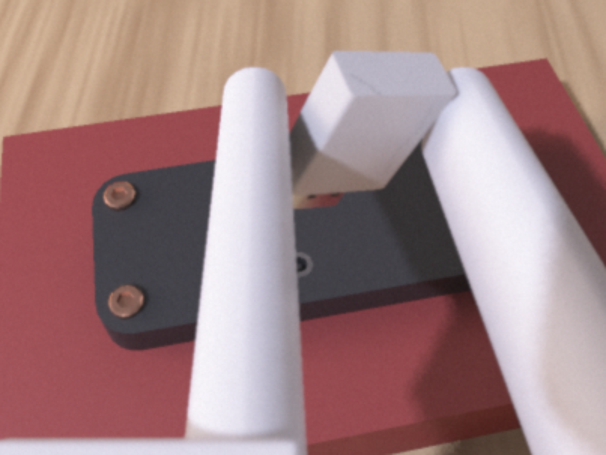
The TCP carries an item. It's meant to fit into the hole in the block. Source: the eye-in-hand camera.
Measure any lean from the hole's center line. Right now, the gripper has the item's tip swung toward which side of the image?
Left
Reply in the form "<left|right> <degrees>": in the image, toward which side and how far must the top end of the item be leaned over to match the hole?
left 17
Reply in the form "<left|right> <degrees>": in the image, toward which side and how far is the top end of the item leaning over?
right 17
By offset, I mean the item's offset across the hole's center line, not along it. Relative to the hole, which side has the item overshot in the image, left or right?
Right
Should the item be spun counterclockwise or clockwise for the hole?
Clockwise
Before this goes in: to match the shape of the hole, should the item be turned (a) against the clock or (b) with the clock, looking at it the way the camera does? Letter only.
b
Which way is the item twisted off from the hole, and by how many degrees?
Counterclockwise, 5°
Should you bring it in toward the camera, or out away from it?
Out away from it
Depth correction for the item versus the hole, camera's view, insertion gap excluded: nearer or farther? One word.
farther
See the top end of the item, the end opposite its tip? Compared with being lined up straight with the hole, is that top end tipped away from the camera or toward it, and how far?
Away from the camera, 6 degrees.
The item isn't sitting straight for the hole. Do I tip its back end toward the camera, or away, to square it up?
Toward
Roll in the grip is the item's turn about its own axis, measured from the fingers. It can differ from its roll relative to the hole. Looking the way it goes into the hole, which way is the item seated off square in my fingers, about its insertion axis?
Counterclockwise
